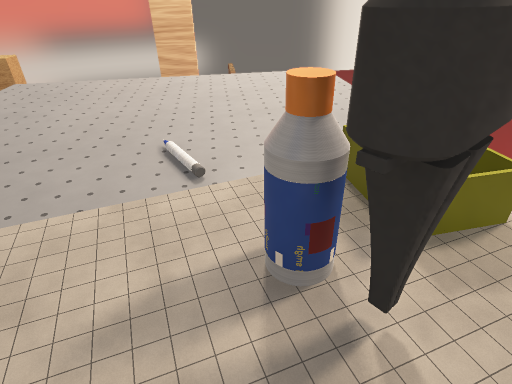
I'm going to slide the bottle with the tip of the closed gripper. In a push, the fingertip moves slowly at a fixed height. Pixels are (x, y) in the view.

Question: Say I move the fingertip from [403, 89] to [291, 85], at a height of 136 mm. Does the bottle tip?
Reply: Yes.
